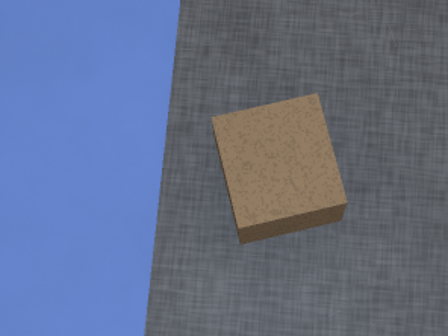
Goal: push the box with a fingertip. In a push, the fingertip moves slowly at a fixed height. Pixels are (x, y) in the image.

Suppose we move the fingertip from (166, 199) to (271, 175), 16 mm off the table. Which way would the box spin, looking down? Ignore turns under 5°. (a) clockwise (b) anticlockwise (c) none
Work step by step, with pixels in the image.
In the image, it goes mostly right.
The center of mass is at (278, 170). Projected to the push's height, it's at (277, 174).
The push's line passes through the center of mass.
Pushing right, through the center of mass, slides it with almost no turn.
Answer: c
